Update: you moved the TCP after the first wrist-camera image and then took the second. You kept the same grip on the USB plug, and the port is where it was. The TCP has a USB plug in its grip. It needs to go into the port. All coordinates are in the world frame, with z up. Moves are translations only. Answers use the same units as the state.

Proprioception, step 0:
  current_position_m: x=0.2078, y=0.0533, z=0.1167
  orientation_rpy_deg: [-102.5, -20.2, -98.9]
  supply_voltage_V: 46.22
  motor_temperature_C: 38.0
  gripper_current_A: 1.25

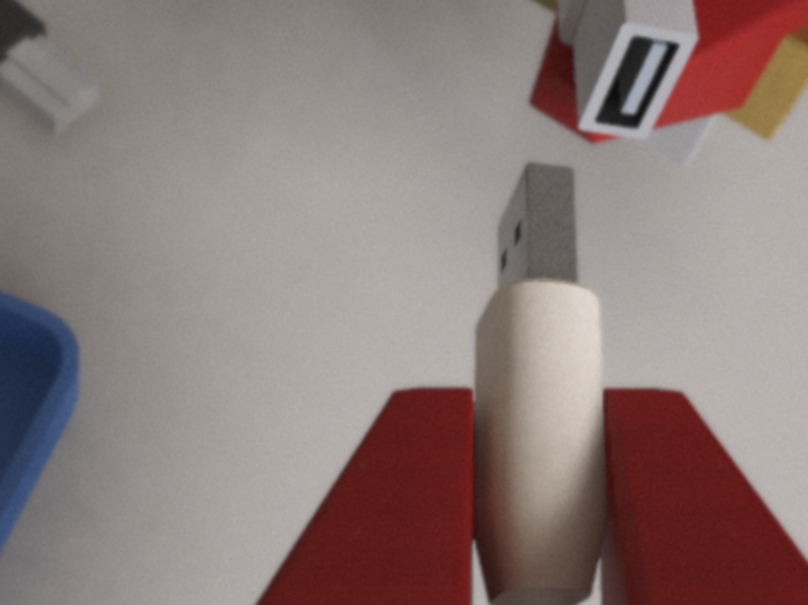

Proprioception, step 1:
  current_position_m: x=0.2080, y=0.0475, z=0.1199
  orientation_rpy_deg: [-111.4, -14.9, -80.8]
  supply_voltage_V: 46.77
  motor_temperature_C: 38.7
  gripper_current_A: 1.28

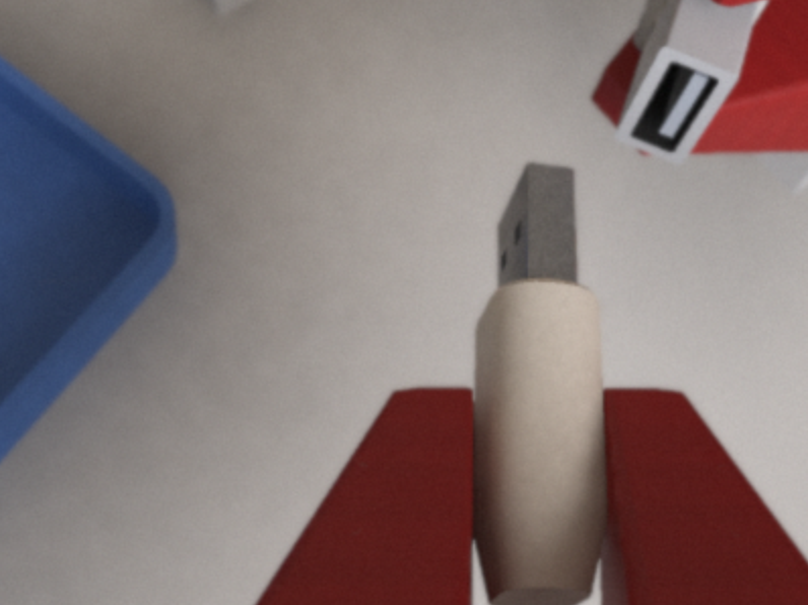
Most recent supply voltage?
46.77 V

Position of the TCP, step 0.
x=0.2078, y=0.0533, z=0.1167

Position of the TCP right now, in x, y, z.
x=0.2080, y=0.0475, z=0.1199
